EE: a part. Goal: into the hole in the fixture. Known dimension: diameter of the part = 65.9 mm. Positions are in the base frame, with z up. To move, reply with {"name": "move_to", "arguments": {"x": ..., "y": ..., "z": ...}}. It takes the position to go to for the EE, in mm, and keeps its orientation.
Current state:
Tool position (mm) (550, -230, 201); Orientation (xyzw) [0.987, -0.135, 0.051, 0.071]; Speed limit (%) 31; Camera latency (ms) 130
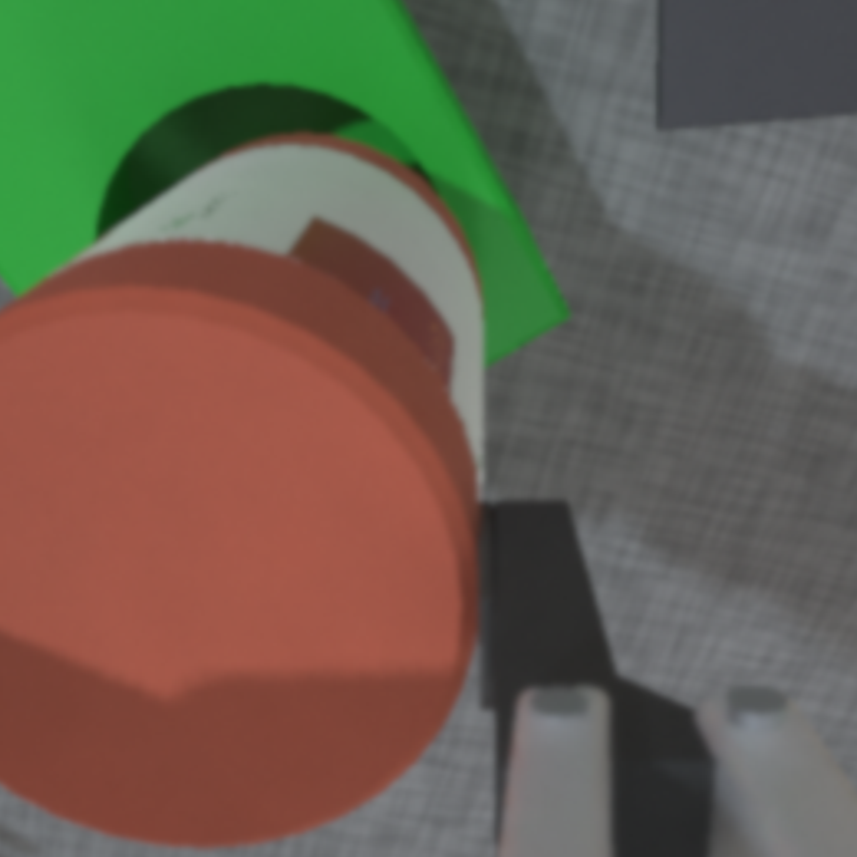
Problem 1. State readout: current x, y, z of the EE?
(550, -230, 201)
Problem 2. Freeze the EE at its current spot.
{"name": "move_to", "arguments": {"x": 550, "y": -230, "z": 201}}
